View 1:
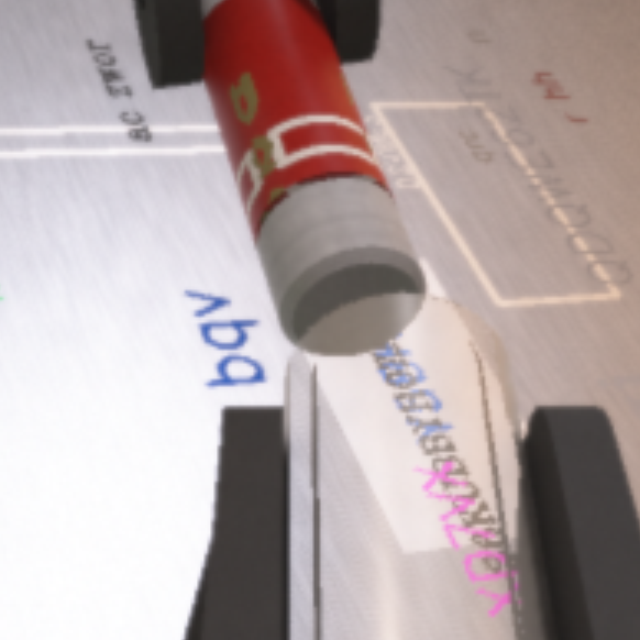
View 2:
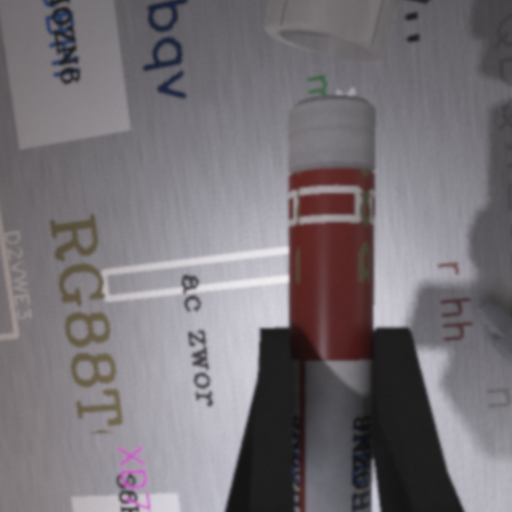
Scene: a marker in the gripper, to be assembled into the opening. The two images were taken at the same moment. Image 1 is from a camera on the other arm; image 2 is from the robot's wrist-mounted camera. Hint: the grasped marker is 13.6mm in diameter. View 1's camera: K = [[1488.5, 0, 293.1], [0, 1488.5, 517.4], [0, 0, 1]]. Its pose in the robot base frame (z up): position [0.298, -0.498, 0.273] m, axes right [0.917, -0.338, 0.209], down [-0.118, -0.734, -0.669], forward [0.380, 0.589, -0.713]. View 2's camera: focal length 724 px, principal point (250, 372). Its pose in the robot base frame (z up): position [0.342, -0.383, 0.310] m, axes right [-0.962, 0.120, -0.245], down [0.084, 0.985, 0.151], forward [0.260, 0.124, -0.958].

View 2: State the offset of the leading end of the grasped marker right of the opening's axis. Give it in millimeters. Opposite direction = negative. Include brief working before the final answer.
Leading end at (331, 105), opening at (324, 43)
Gap along the axis ≈ 8.6 mm
Pushed straight in, it lands at (345, 47)
Its miss has a component of 21.6 px right
Scale that way ≈ 6.5 px/mm
Offset = 21.6 / 6.5 = 3.3 mm
So: 3.3
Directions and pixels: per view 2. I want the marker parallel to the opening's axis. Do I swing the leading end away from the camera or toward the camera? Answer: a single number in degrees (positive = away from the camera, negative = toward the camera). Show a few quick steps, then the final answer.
If it were straight, the marker would be seen about 84° from end-on
It's seen about 74° from end-on
Its tail end leans 84 - 74 = 10° toward the camera, so its leading end points away from the camera
So: -10
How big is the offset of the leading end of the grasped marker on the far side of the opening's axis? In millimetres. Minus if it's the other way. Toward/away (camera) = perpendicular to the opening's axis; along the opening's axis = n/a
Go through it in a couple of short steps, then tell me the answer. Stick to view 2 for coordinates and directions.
View 2: leading end at (331, 105), opening at (324, 43)
View 1: leading end at (355, 311), opening at (397, 383)
Let g be the gap along the axis, d the offset away from view 2's camera, and s the offset to the right in view 2
s ≈ 3.3 mm
In view 2 it looks 8.3 mm out along the axis: 0.98 g + 0.18 d = 8.3
In view 1 it looks 6.7 mm out along the axis: 0.63 g - 0.77 d + 0.1 s = 6.7
Solving: g = 8.7 mm, d = -1.2 mm
So: -1.2
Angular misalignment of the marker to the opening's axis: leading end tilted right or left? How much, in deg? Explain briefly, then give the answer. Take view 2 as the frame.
Leading end at (331, 105)
50 mm back along its center line: (330, 423)
If it were straight, that would be at (260, 404)
The difference has a component of 69.0 px right
At about 5.97 px/mm, that's 69.0 / 5.97 = 11.6 mm
Its tail end leans asin(11.6 / 50) = 13° that way, so its leading end points left
So: 13° left
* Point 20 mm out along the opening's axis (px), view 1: (386, 250)
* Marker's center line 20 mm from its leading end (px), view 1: (303, 164)
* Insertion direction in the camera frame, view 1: [0.00, 0.69, -0.72]
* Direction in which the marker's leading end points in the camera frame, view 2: [0.00, -1.00, -0.08]
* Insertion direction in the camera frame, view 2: [0.22, -0.94, -0.25]
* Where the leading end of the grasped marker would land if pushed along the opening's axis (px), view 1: (359, 372)
